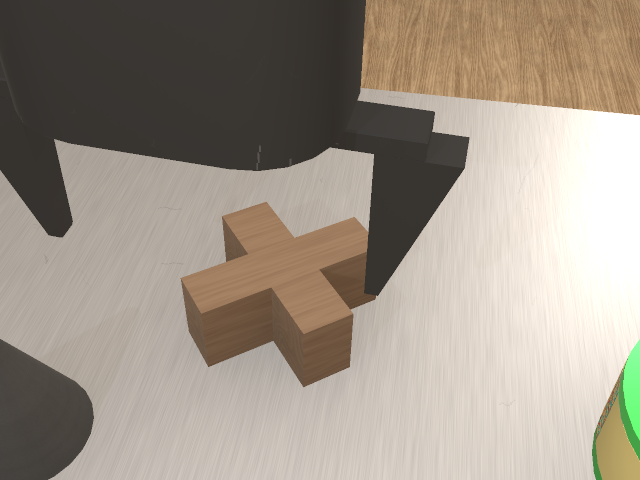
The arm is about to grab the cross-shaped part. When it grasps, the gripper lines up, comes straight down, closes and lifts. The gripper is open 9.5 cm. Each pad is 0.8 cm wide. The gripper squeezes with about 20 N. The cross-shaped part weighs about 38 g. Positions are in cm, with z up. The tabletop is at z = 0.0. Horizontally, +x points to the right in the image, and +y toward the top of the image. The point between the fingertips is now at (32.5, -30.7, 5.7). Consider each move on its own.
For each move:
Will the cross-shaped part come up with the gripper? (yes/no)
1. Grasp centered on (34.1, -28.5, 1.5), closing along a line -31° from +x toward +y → yes
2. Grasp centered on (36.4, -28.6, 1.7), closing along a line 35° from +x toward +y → yes
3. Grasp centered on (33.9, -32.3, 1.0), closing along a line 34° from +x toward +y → no
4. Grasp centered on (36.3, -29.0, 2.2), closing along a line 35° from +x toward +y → yes
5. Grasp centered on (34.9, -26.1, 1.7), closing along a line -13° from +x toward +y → yes
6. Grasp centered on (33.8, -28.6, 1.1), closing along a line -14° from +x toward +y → yes
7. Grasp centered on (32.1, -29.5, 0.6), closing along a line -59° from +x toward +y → yes
